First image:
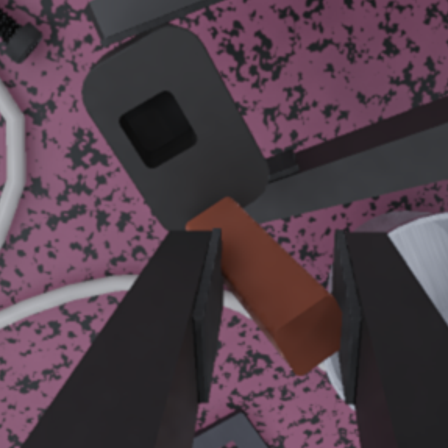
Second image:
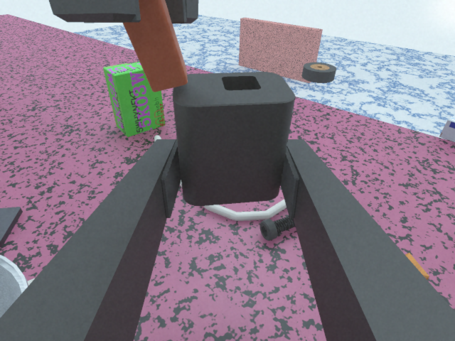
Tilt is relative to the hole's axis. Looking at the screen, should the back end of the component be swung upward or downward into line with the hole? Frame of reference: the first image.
upward
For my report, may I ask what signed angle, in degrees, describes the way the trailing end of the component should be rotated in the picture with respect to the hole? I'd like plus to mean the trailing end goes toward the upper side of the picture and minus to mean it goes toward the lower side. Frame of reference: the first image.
+7°
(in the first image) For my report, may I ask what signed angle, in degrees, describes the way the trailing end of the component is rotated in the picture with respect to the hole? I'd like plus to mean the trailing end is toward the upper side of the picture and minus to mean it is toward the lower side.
-7°
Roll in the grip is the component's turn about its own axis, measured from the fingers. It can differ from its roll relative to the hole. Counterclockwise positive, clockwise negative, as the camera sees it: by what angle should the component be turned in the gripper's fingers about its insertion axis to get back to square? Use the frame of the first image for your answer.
-26°
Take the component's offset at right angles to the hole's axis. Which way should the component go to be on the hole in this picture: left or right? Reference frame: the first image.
left
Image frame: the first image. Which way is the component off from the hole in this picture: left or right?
right
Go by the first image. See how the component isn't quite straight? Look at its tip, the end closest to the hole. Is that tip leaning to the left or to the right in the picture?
Left
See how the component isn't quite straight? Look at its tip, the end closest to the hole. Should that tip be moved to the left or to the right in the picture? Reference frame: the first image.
Right
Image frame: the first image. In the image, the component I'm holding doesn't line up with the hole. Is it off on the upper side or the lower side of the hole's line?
lower
